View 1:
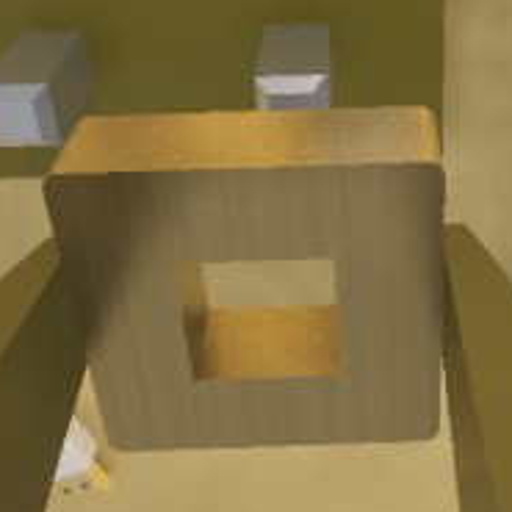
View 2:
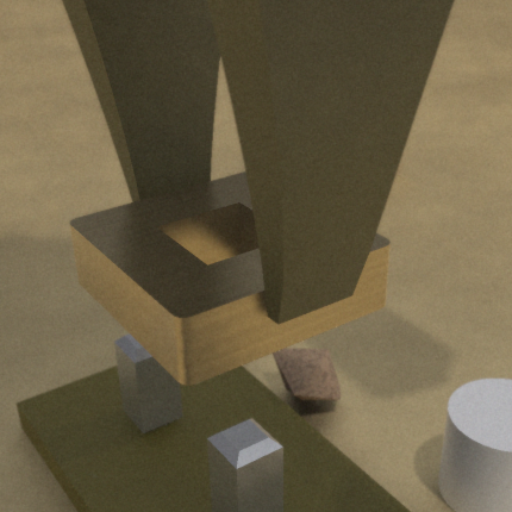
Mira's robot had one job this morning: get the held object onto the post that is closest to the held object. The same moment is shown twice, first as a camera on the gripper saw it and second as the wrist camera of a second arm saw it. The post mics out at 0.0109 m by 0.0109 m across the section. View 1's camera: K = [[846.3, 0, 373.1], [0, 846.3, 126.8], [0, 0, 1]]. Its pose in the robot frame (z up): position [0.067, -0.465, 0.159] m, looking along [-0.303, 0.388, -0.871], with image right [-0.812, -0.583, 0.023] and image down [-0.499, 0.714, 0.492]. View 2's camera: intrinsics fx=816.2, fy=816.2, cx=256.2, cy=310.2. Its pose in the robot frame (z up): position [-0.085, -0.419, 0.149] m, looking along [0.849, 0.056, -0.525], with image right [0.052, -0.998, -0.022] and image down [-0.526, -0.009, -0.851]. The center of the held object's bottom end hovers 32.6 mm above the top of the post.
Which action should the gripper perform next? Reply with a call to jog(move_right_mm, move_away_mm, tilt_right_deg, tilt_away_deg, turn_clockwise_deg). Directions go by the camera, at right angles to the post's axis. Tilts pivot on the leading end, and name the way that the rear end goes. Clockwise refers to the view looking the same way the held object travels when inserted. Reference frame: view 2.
jog(2.0, 0.3, 0, 0, 0)
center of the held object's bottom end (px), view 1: [269, 254]
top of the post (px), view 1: [291, 113]
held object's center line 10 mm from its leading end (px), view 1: [262, 309]
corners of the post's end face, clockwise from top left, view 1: [267, 94], [312, 92], [315, 131], [271, 133]
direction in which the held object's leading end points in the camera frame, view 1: [-0.02, -0.49, 0.87]
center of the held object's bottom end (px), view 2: [227, 293]
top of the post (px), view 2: [244, 434]
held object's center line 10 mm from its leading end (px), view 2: [225, 242]
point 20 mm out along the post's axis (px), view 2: [241, 350]
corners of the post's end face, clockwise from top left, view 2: [220, 432], [249, 419], [268, 437], [239, 451]
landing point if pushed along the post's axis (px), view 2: [234, 436]
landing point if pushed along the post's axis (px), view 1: [287, 124]
